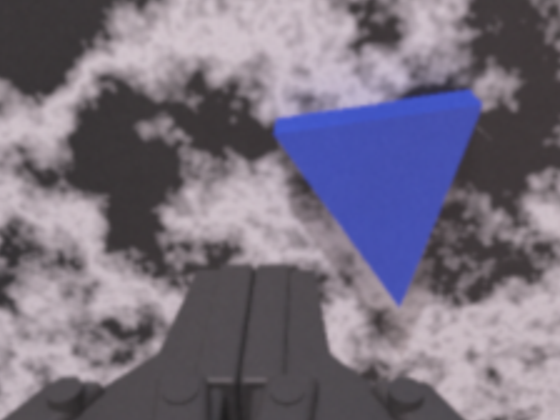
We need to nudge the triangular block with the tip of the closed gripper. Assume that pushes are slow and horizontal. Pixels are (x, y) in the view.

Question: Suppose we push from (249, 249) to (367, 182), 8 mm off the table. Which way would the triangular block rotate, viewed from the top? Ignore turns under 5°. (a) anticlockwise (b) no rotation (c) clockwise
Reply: b
